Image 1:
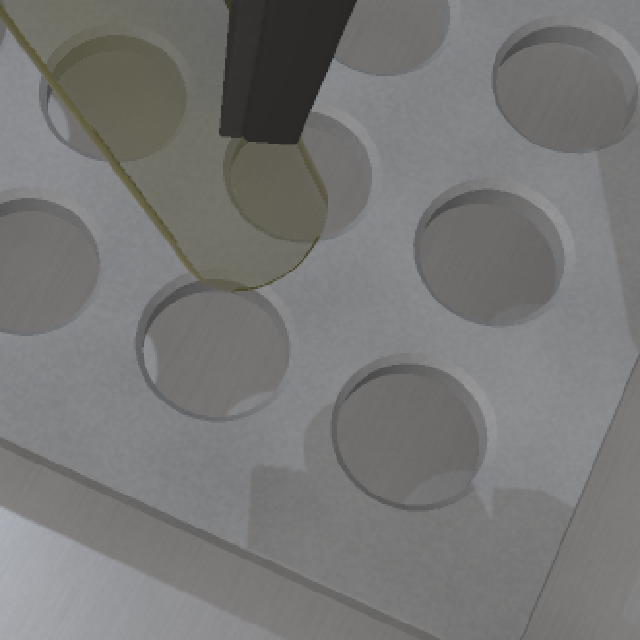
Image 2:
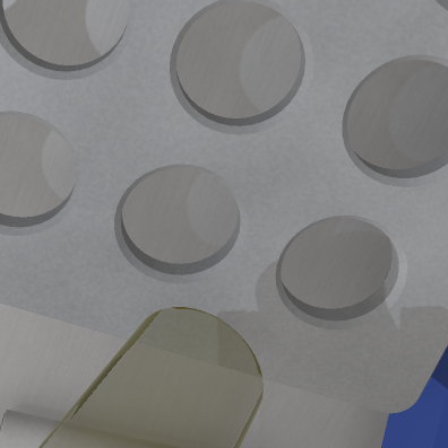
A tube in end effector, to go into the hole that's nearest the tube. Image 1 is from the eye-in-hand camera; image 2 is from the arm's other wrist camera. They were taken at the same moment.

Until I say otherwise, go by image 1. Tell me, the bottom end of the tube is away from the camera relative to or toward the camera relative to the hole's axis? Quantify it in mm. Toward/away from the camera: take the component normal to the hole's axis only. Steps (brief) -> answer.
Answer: Image 1: leading end at [253, 223], hole at [217, 343]
Image 2: leading end at [198, 365], hole at [180, 225]
Let g be the gap along the axis, d the offset away from image 1's camera, and s the offset to the right in image 1
s ≈ 1.3 mm
In image 1 it looks 14.0 mm out along the axis: 0.4 g + 0.91 d - 0.01 s = 14.0
In image 2 it looks 18.0 mm out along the axis: 0.46 g - 0.88 d + 0.14 s = 18.0
Solving: g = 37.0 mm, d = -0.9 mm
=> toward, 0.9 mm
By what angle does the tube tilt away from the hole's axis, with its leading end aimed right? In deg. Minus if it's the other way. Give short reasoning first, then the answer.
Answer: Leading end at [253, 223]
30 mm back along its center line: [153, 60]
If it were straight, that would be at [290, 60]
The difference has a component of 135.0 px left
At about 10.79 px/mm, that's 135.0 / 10.79 = 12.5 mm
Its back end leans asin(12.5 / 30) = 25° that way, so its leading end points right
=> 25
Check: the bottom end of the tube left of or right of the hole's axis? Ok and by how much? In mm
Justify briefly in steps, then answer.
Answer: Leading end at [253, 223], hole at [217, 343]
Gap along the axis ≈ 36.8 mm
Pushed straight in, it lands at [224, 351]
Its miss has a component of 8.9 px right
Scale that way ≈ 6.99 px/mm
Offset = 8.9 / 6.99 = 1.3 mm
=> right, 1.3 mm
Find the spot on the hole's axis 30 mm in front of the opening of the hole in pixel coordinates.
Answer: [238, 243]
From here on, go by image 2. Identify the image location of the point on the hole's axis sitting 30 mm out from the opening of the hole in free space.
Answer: [187, 327]
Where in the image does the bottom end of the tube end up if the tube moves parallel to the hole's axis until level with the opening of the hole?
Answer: [187, 230]
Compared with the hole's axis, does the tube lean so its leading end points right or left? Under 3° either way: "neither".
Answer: right
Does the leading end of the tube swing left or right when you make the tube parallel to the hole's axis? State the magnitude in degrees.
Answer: left, 25°
